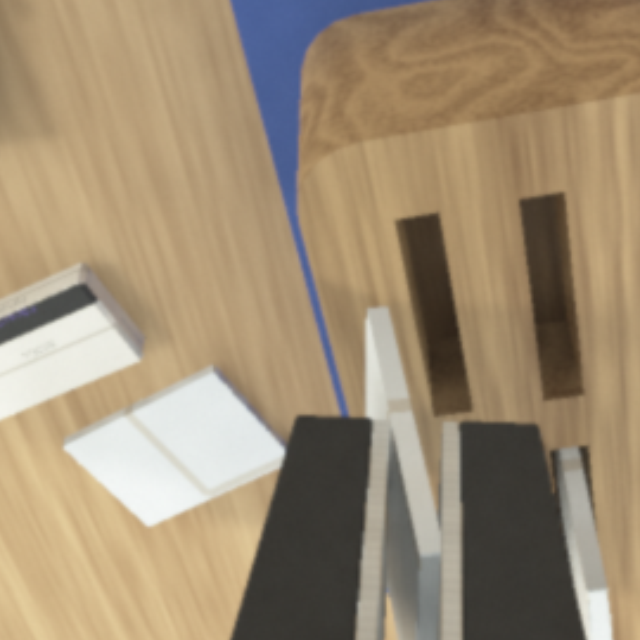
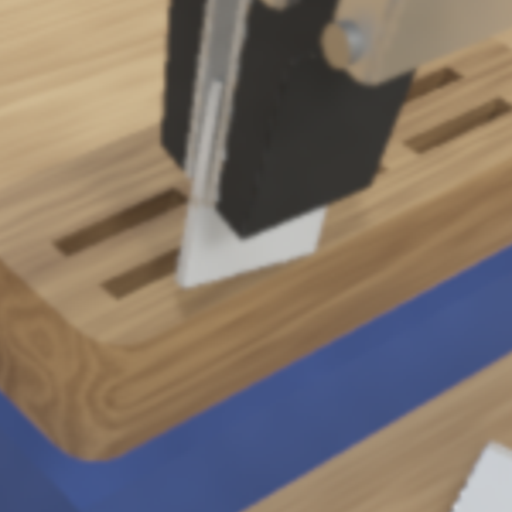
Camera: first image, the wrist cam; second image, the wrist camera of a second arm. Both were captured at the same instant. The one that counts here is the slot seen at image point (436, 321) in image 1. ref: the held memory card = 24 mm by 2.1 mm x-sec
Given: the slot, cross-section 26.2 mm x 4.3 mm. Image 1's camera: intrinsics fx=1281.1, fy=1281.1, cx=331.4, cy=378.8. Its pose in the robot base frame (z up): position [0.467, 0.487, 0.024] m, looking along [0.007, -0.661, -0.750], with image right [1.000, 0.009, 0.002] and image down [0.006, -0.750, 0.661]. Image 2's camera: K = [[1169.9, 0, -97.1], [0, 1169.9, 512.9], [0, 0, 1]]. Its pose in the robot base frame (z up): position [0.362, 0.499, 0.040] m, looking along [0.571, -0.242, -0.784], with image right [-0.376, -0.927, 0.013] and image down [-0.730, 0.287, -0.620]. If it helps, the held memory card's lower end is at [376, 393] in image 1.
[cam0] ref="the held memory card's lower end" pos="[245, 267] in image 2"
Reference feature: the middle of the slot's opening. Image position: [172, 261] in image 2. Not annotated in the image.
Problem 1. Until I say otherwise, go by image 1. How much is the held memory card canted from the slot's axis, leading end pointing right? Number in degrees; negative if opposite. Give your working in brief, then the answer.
Leading end at [376, 393]
30 mm back along its center line: [424, 623]
If it were straight, that would be at [385, 620]
The difference has a component of 37.9 px right
At about 11.28 px/mm, that's 37.9 / 11.28 = 3.4 mm
Its back end leans asin(3.4 / 30) = 7° that way, so its leading end points left
=> -7
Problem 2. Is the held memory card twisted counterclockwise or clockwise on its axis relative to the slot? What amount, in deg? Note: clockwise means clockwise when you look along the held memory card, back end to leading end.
10° clockwise
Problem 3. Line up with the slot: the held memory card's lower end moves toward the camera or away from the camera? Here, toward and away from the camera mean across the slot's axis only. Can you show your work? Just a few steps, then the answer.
Image 1: leading end at [376, 393], slot at [436, 321]
Image 2: leading end at [245, 267], slot at [172, 261]
Let g be the gap along the axis, d the offset away from image 1's camera, and s the offset to the right in image 1
s ≈ -6.7 mm
In image 1 it looks 6.9 mm out along the axis: 0.63 g + 0.78 d + 0.03 s = 6.9
In image 2 it looks 11.0 mm across the axis (right is positive): 0.71 d - 0.7 s = 11.0
Solving: g = 0.3 mm, d = 8.9 mm
=> toward
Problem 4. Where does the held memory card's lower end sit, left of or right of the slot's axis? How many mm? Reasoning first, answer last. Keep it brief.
Leading end at [376, 393], slot at [436, 321]
Gap along the axis ≈ 0.5 mm
Pushed straight in, it lands at [376, 390]
Its miss has a component of 64.9 px left
Scale that way ≈ 9.64 px/mm
Offset = 64.9 / 9.64 = 6.7 mm
=> 6.7 mm left
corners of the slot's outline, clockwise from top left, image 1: [394, 219], [439, 212], [473, 411], [433, 417]
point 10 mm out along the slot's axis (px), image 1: [443, 387]
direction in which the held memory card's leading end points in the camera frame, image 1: [-0.12, -0.67, 0.73]
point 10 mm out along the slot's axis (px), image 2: [185, 208]
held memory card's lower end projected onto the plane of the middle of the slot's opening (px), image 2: [244, 270]
